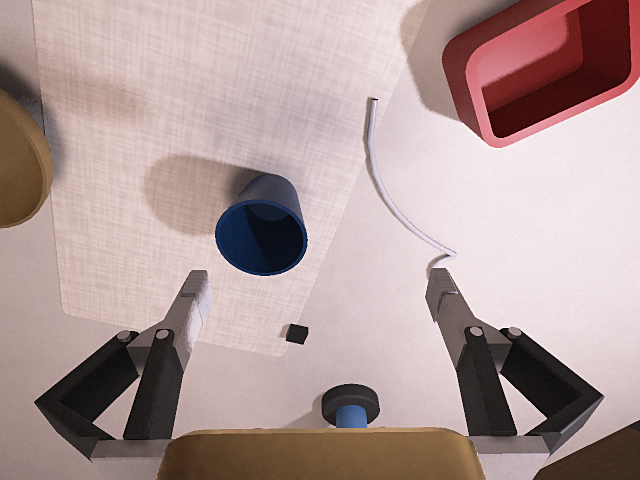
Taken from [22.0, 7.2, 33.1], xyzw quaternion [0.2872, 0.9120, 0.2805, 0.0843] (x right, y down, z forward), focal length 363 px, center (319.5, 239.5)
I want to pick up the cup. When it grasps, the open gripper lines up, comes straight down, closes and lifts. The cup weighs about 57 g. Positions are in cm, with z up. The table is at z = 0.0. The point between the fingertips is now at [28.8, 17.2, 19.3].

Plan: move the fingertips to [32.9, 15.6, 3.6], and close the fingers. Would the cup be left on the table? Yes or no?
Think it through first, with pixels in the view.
Open fingertips: [207, 175] and [332, 174]
Their height above the table: 3.6 cm
Way in: clear.
The fingers overlap it by 4.0 cm from their tips.
They meet a corner or a slope.
That's too steep for friction to hold.
Answer: Yes

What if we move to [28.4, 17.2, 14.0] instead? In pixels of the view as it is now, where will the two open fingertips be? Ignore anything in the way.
[235, 225] and [411, 224]

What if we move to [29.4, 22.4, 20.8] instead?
[266, 368] and [467, 366]

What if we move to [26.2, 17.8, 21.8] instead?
[251, 306] and [505, 303]

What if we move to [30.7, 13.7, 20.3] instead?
[120, 270] and [361, 268]

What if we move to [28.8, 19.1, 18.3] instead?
[239, 295] and [438, 293]

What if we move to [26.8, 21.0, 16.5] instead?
[292, 279] and [474, 278]

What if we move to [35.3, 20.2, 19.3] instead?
[168, 364] and [350, 362]

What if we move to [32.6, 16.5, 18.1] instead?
[158, 293] and [355, 291]
